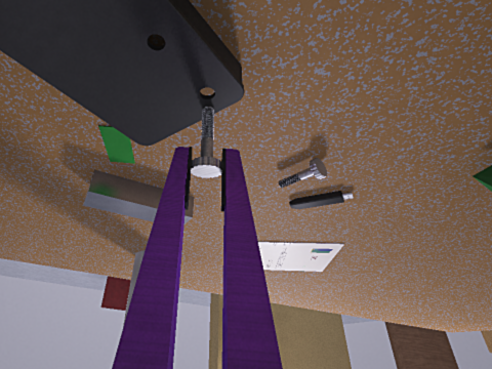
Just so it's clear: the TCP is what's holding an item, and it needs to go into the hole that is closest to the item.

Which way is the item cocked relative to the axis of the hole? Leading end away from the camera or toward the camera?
Toward
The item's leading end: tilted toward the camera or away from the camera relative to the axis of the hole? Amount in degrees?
Toward, 9.3°
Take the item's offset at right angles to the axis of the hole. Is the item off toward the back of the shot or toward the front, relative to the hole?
Toward the back
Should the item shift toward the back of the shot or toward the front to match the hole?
Toward the front
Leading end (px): [208, 109]
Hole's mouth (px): [207, 93]
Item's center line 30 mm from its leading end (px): [206, 165]
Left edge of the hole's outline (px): [199, 93]
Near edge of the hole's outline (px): [207, 87]
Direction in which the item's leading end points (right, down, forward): [0.06, -0.90, 0.42]
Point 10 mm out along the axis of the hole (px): [206, 109]
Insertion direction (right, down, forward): [0.07, -0.82, 0.56]
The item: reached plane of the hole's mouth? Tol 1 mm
Yes
